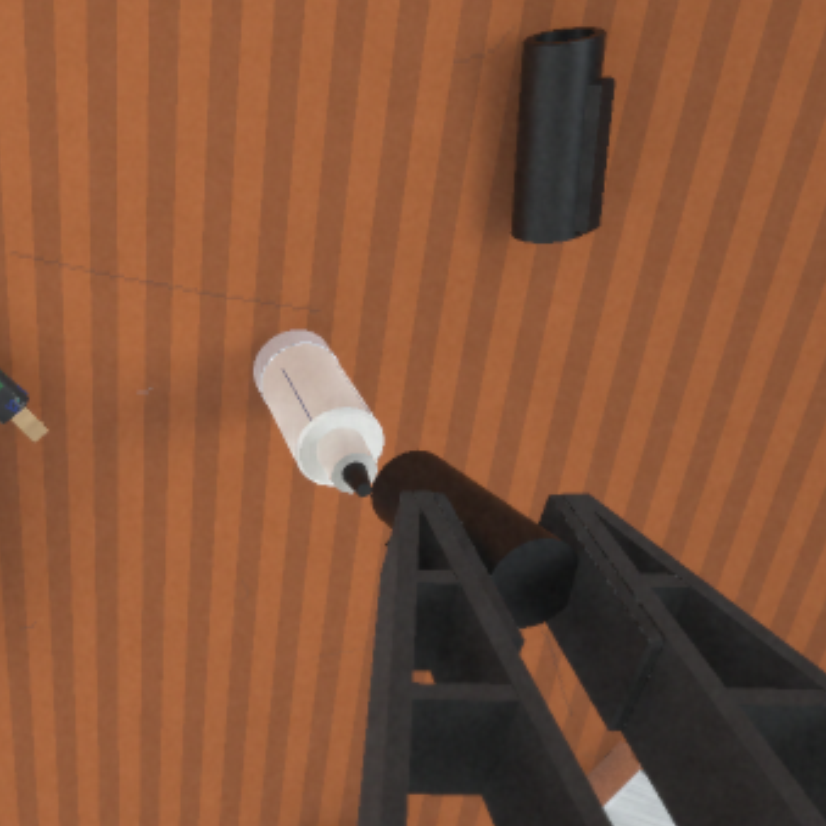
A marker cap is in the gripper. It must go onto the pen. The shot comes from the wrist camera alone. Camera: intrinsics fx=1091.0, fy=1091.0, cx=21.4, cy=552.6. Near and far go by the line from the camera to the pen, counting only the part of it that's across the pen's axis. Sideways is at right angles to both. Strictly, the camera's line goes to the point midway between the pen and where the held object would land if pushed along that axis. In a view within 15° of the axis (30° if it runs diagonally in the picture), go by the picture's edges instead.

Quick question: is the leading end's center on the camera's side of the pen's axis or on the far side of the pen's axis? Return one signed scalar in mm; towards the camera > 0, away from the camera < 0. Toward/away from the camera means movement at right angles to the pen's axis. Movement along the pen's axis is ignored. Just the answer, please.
1.9
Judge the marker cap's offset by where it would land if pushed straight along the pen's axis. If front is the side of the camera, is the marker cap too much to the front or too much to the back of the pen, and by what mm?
Too much to the front, 1.9 mm.
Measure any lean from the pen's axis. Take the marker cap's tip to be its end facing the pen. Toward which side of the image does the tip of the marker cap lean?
Left
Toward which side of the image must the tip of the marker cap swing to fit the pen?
Right
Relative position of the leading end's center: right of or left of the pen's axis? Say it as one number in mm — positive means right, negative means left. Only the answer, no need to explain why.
5.9
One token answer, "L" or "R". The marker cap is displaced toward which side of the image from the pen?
R
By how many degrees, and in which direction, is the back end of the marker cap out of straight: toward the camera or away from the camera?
2°, toward the camera
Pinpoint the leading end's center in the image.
(409, 488)
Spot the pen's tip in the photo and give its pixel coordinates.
(364, 490)
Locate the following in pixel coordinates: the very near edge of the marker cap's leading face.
(390, 458)
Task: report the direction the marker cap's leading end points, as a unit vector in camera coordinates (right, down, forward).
[-0.15, -0.41, 0.90]
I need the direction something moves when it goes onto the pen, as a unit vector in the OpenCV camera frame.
[-0.02, -0.54, 0.84]
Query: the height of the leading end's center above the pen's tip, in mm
8.4
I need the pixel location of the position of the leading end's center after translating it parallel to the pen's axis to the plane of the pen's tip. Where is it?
(392, 463)
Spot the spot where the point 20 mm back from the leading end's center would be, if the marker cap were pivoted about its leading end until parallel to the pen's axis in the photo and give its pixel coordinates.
(455, 558)
